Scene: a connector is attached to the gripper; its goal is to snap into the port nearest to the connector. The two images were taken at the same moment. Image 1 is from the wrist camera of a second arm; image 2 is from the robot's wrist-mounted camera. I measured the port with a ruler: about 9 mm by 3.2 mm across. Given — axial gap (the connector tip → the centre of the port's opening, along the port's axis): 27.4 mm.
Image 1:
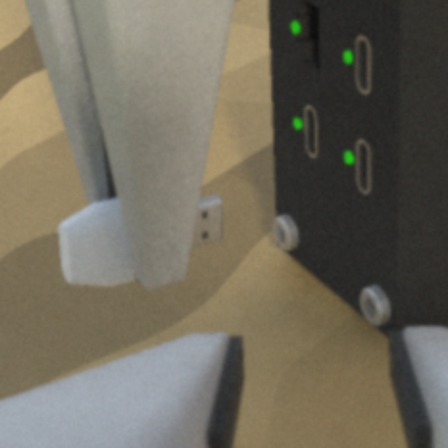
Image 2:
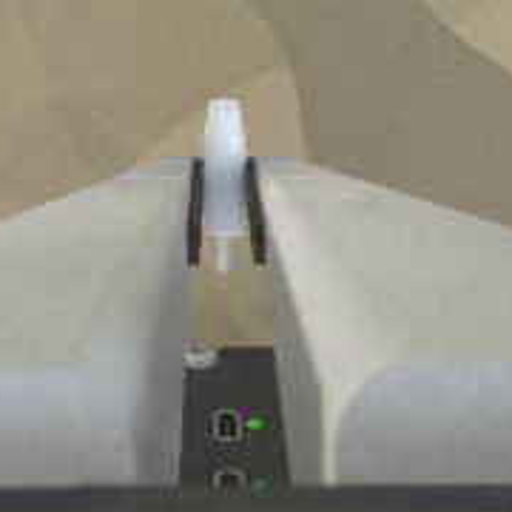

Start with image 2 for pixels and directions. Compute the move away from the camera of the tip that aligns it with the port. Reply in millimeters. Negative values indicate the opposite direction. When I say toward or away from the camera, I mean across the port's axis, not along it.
-1.9

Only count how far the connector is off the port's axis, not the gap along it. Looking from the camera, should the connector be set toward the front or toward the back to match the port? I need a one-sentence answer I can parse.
It should be set toward the front.

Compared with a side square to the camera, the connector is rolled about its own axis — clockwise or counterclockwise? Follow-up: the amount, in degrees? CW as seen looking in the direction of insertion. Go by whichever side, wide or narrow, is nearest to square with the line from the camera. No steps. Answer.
Counterclockwise, 1°

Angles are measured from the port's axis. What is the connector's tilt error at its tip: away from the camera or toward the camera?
The tip is off by 2° away from the camera.

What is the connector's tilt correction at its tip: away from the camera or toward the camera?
The tip needs 2° toward the camera.

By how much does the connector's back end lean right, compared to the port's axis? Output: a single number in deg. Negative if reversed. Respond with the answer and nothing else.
+2
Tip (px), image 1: x=220, y=217
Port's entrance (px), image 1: x=363, y=167
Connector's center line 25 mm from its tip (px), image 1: x=74, y=251
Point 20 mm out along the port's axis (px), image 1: x=260, y=196
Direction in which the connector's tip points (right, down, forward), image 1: [0.90, -0.21, 0.37]
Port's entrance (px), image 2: x=227, y=425
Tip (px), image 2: x=223, y=263
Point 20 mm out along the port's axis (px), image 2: x=223, y=310
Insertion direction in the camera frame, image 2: [0.04, 0.99, 0.13]
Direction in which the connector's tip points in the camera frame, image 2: [0.01, 0.99, 0.16]
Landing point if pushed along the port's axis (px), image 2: x=229, y=419
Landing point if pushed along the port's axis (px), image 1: x=362, y=176

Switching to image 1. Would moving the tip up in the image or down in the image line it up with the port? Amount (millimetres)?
Up, 1.5 mm

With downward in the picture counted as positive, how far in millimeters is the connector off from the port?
+1.5 mm
